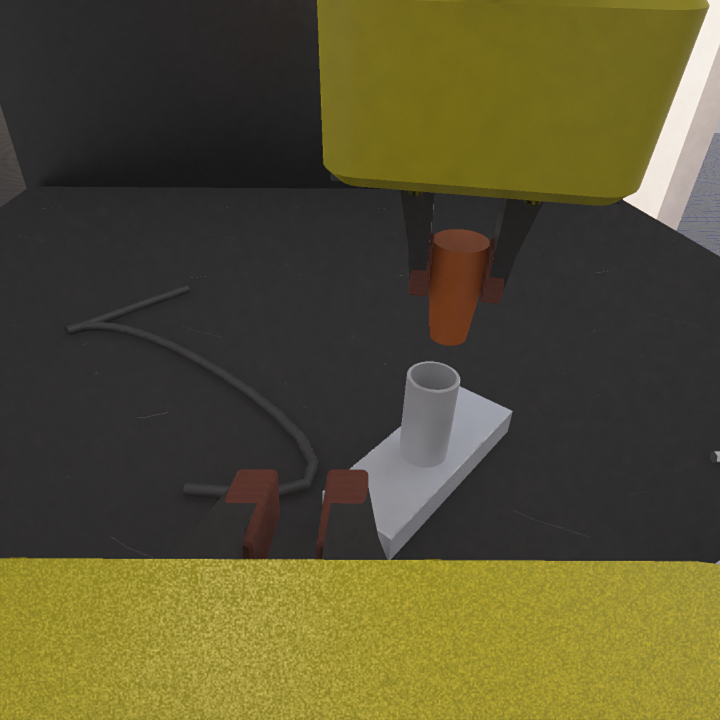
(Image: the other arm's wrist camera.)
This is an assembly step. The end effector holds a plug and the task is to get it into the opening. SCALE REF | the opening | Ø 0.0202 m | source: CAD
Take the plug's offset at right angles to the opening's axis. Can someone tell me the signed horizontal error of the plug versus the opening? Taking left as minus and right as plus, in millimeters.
+3 mm
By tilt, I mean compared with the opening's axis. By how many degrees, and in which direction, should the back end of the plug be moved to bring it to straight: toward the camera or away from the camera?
3°, away from the camera
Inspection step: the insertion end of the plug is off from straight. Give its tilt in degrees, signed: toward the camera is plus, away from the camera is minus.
-3°
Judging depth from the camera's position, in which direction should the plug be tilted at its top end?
Away from the camera's position
